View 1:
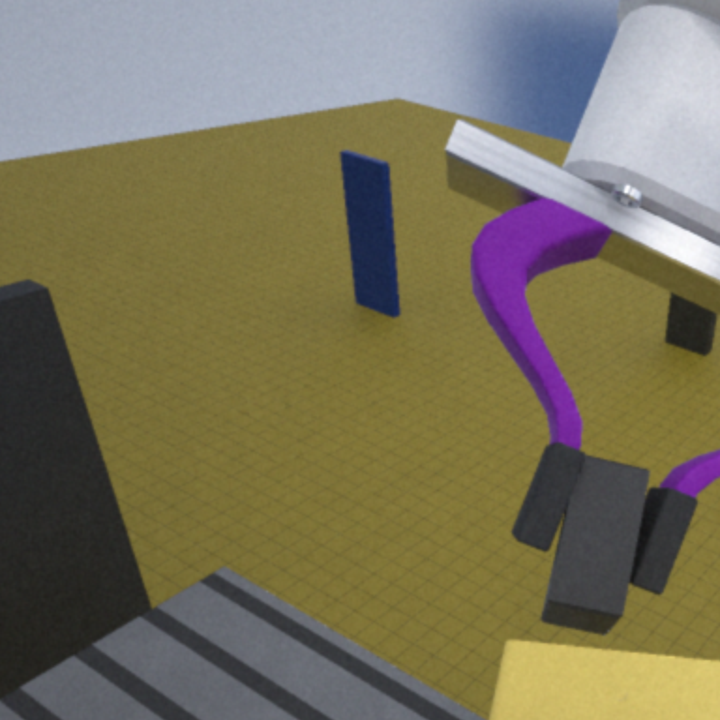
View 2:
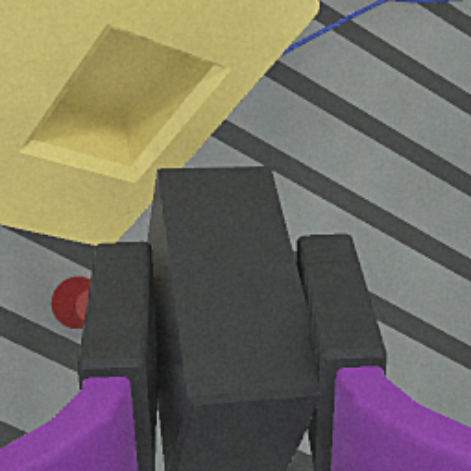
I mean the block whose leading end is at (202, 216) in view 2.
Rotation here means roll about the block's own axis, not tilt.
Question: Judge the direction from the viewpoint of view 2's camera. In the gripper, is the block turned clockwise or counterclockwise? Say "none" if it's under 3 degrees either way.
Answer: clockwise

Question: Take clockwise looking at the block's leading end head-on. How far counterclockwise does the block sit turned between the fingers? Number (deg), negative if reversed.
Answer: 8.6

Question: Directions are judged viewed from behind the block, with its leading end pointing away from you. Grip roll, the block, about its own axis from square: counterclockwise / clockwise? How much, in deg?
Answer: clockwise, 8.6 degrees

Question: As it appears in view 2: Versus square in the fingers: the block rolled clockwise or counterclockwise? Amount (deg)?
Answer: clockwise, 8.6 degrees
